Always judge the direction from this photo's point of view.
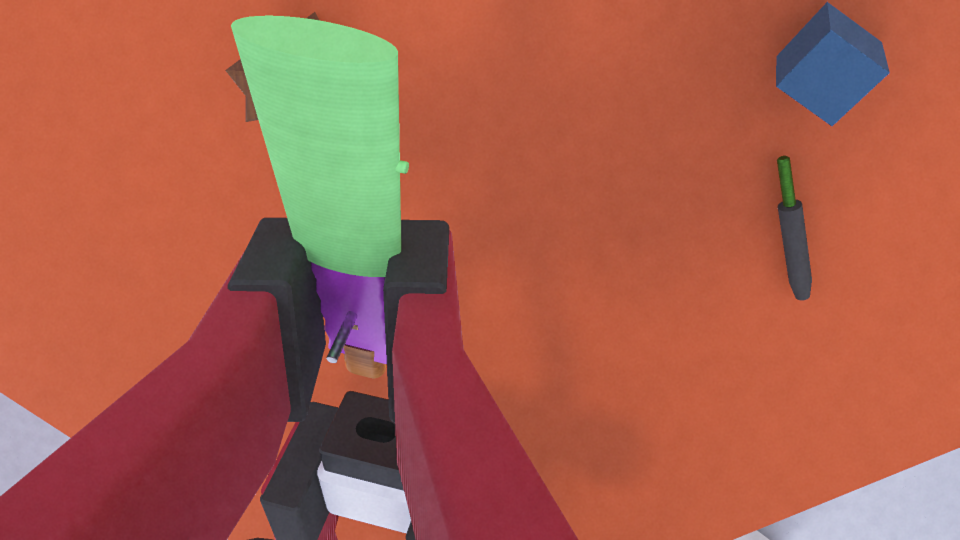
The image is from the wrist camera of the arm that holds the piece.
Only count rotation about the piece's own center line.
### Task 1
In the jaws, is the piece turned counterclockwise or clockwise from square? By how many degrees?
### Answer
clockwise, 15°
